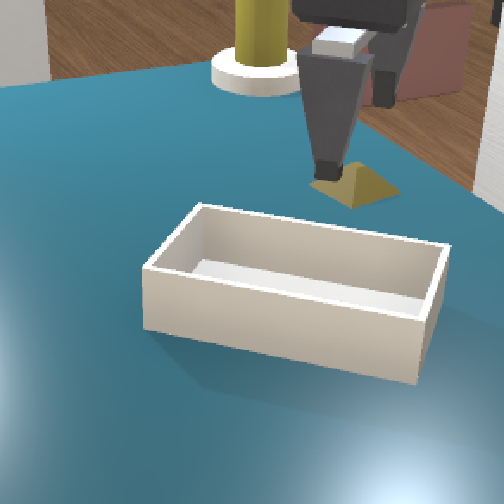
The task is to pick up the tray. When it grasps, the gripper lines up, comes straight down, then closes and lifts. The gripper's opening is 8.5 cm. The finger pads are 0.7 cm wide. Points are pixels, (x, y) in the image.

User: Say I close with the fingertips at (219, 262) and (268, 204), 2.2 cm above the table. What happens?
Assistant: It's held firmly, and lifts cleanly.
